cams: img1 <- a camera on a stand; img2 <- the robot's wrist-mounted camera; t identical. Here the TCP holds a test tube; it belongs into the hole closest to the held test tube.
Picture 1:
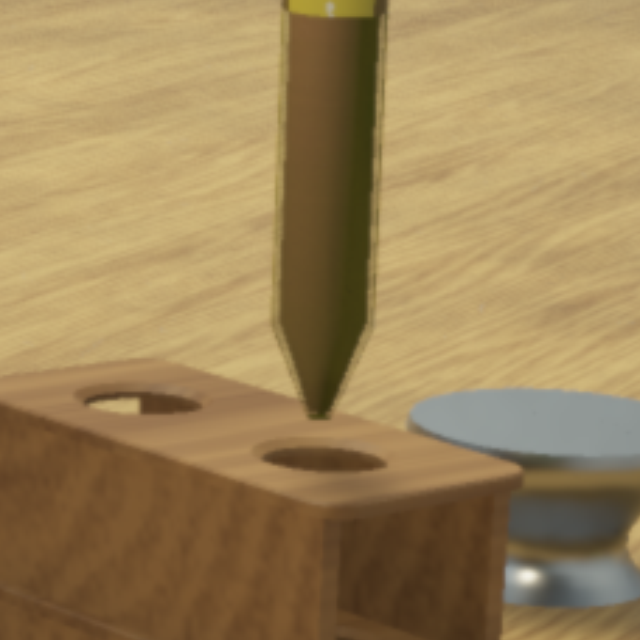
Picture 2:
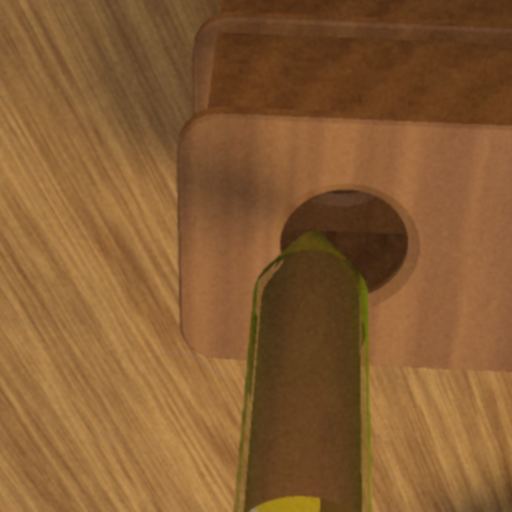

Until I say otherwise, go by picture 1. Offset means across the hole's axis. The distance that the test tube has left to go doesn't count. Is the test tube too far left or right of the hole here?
left
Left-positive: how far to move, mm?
-1.0 mm
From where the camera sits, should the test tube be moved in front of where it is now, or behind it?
behind
